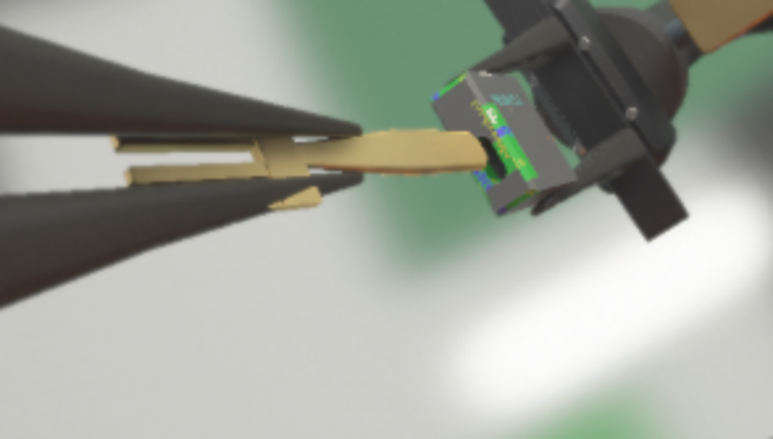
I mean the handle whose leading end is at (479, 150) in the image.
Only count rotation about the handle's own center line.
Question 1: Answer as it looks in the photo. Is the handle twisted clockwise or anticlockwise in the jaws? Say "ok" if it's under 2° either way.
Anticlockwise
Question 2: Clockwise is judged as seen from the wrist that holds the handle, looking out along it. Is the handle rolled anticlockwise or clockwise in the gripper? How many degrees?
28.8° anticlockwise
